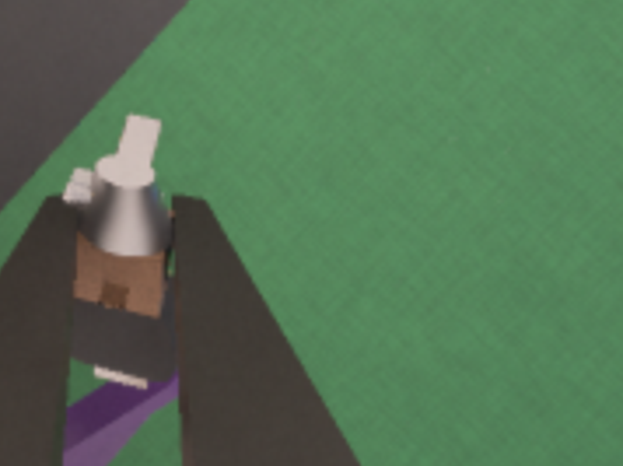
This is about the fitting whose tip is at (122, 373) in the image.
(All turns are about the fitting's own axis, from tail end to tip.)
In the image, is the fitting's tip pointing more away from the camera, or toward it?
Away
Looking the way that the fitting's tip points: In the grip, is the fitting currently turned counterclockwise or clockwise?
Clockwise
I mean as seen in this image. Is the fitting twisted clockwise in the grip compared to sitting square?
Yes
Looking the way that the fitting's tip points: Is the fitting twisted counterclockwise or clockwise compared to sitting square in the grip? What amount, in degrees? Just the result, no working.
Clockwise, 13°
